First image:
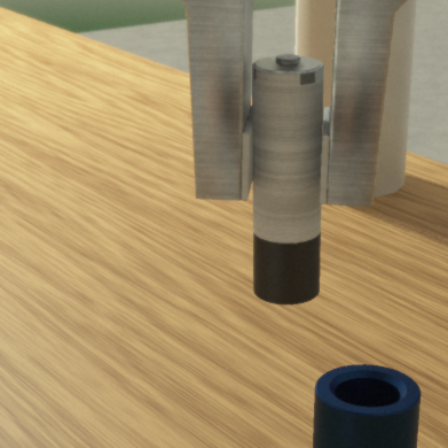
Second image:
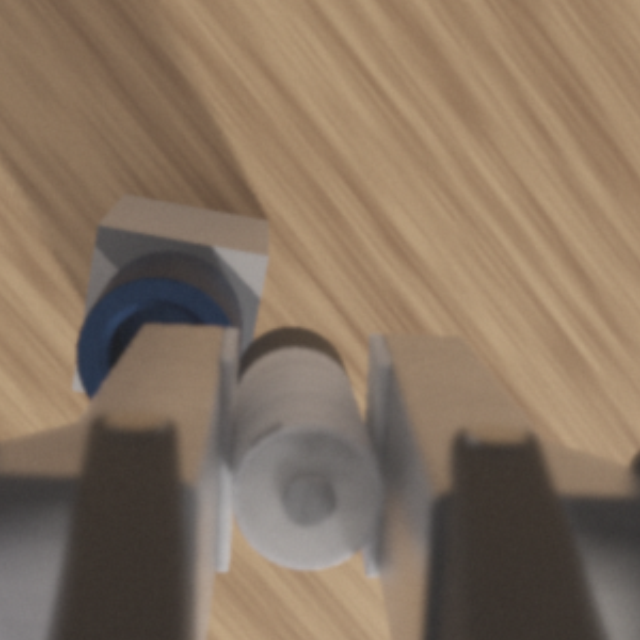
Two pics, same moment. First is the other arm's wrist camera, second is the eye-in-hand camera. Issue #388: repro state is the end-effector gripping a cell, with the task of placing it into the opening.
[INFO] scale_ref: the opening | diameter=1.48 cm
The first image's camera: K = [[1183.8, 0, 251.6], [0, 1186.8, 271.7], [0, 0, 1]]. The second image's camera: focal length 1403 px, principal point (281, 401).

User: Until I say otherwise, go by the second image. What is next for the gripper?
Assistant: Move the cell 18.9 mm left and 2.8 mm down in the image. Then guide it straight in.
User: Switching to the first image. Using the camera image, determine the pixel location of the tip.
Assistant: (286, 291)
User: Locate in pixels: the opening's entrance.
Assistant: (367, 388)
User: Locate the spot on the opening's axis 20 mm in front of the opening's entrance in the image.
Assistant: (372, 307)
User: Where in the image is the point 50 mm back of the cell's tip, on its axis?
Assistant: (287, 63)
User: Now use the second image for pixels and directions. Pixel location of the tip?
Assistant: (290, 380)
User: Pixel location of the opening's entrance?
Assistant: (157, 358)
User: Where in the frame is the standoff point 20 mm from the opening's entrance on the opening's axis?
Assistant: (145, 393)
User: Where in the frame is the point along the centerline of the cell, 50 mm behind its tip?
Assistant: (308, 498)
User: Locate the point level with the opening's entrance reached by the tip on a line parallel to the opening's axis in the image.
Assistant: (288, 339)
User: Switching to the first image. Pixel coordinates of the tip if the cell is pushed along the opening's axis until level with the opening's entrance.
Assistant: (283, 391)
